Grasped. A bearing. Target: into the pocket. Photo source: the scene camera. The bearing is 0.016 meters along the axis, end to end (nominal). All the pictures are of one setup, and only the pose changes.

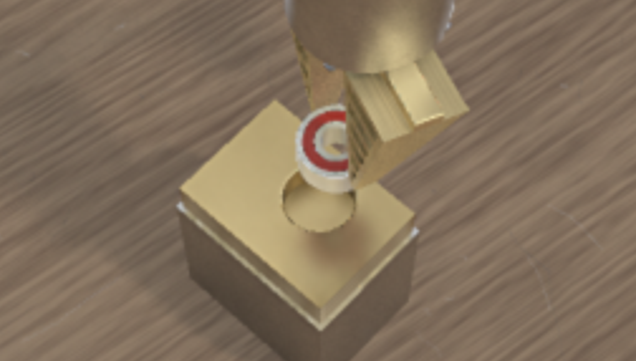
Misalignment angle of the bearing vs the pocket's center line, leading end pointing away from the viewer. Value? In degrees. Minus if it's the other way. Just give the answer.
+3

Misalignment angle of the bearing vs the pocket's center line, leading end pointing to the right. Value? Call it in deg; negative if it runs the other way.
+1

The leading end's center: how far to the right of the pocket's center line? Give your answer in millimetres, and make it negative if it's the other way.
+7.2

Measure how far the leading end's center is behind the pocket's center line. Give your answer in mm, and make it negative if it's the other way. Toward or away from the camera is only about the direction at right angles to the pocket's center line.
-1.3

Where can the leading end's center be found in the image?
(336, 156)

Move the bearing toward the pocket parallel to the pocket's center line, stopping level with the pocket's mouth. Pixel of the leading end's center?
(335, 200)

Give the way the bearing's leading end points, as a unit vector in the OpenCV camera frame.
[0.03, 0.33, 0.94]

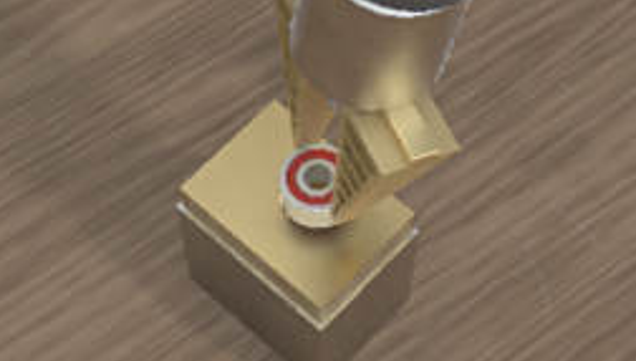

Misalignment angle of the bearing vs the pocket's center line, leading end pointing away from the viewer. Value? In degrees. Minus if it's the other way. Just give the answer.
-2

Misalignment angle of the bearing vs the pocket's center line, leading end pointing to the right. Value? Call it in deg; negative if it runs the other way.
+2

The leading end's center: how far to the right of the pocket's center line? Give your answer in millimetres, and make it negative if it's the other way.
-0.1

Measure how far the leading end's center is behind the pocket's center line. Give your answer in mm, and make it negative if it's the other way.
-3.2

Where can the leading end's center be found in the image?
(318, 194)

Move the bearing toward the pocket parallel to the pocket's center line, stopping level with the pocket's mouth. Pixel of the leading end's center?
(318, 203)

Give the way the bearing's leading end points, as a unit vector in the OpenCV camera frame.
[0.05, 0.40, 0.91]

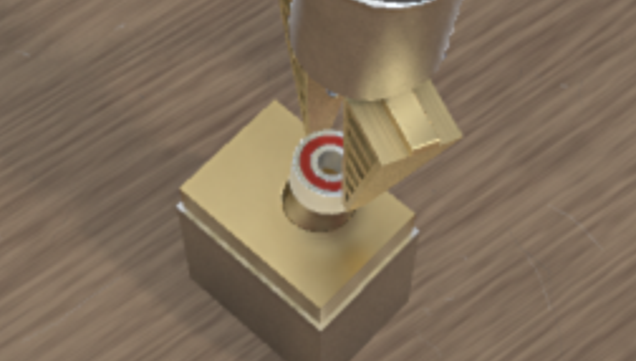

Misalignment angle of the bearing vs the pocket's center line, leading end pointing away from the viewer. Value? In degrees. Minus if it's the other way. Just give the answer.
-3

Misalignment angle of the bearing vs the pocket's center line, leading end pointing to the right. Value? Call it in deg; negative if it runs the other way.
-7

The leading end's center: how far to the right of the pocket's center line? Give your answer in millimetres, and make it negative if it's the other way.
+3.4

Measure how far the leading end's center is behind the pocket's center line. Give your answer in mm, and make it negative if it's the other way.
+1.5

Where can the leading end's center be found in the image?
(326, 180)

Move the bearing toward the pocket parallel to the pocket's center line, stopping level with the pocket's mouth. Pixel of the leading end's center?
(326, 194)

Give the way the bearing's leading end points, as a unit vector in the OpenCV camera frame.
[-0.12, 0.42, 0.90]

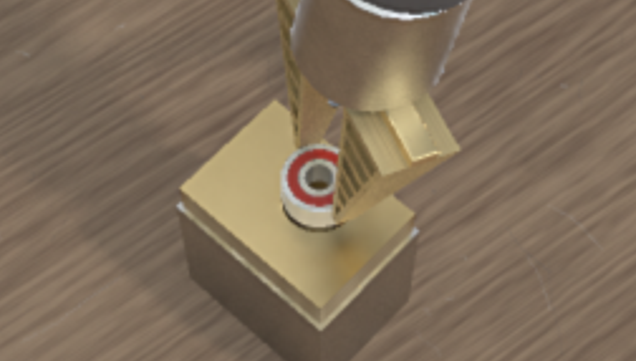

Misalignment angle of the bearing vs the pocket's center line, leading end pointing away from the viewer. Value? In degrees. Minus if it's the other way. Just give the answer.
0

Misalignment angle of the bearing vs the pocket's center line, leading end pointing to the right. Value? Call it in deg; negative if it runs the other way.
0

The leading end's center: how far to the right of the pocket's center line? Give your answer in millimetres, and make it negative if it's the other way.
0.0

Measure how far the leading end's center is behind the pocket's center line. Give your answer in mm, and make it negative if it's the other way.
0.0

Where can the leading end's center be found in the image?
(319, 193)

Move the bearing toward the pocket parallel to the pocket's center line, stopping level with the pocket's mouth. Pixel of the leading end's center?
(319, 197)

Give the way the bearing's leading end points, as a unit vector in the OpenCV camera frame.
[0.01, 0.38, 0.93]

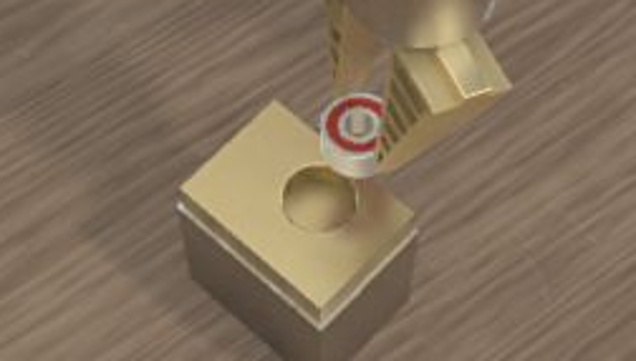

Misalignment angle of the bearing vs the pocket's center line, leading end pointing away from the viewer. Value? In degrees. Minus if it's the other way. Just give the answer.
-6

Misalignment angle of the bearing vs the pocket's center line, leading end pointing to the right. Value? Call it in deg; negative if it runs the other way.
+2

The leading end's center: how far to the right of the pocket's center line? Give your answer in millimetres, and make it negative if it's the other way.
+17.0

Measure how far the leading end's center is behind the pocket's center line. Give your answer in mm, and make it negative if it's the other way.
+11.3

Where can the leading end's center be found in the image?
(359, 145)

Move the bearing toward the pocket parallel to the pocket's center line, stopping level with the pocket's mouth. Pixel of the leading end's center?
(357, 176)

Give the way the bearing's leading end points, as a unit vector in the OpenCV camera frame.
[0.04, 0.47, 0.88]
